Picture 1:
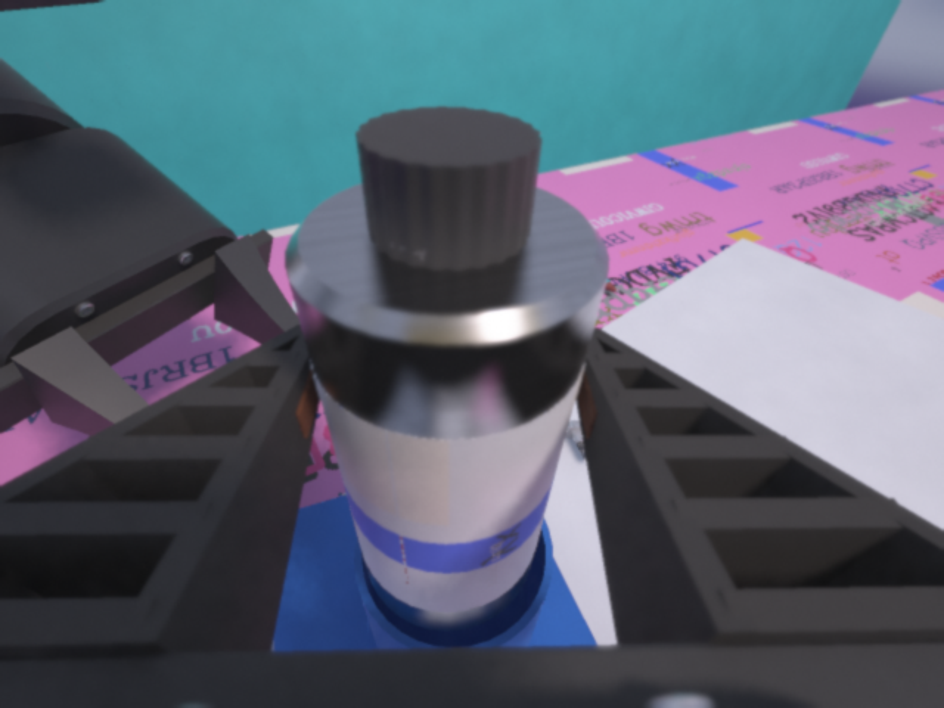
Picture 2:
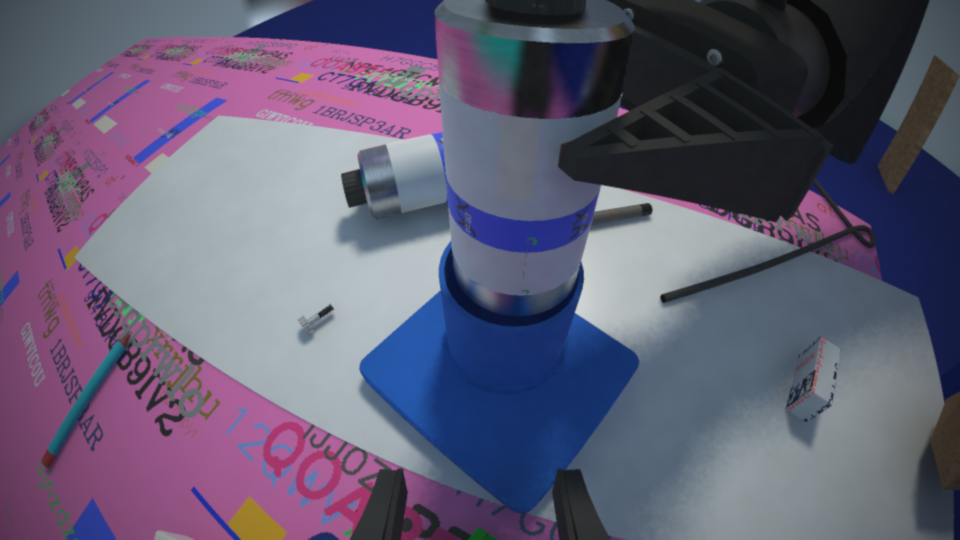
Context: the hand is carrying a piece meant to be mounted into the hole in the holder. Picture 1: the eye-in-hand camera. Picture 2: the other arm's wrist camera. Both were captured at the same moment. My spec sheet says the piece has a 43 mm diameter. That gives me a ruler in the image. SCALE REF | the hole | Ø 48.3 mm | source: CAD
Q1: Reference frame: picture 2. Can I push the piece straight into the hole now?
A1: Yes. It's lined up and straight, so push it straight in.
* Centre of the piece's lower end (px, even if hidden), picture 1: [449, 542]
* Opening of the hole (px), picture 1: [454, 544]
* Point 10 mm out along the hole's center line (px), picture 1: [455, 525]
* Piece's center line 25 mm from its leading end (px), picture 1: [449, 490]
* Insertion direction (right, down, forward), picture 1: [-0.03, 0.74, 0.67]
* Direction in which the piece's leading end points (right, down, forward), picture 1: [-0.03, 0.74, 0.67]
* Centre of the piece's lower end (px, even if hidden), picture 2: [515, 267]
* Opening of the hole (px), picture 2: [511, 268]
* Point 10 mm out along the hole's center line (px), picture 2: [513, 249]
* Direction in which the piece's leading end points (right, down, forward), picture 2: [0.01, 0.62, 0.78]
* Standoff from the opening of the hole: 2 mm
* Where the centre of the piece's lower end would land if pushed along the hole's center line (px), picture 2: [515, 270]
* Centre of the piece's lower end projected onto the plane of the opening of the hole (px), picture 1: [449, 545]
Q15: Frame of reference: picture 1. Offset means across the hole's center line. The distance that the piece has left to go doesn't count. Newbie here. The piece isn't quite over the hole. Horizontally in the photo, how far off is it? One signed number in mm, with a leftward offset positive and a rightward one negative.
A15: +1 mm
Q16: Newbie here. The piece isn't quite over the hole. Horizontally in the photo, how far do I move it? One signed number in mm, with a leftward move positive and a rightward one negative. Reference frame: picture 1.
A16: -1 mm
